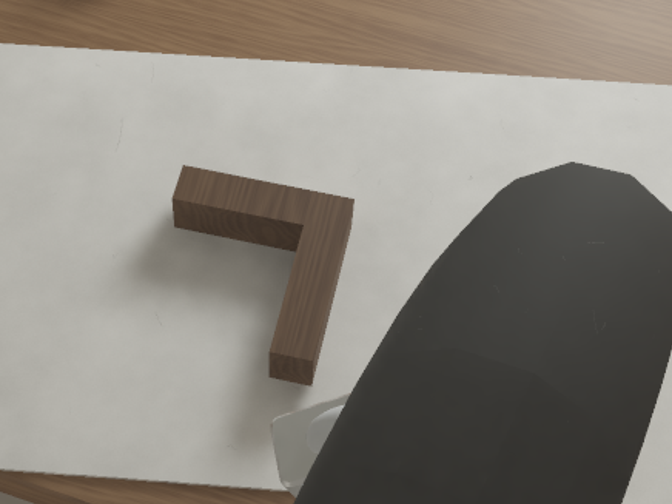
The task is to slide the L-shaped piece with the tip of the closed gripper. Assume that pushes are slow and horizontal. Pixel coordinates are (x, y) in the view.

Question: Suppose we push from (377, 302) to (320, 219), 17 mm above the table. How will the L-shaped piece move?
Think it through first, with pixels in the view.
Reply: In the view, it goes mostly up.
The center of mass is at (282, 253).
The push's line passes right of the center of mass.
Pushing up, right of the center of mass, turns it counterclockwise.
Answer: It slides, and turns counterclockwise by about 20° (seen from above).
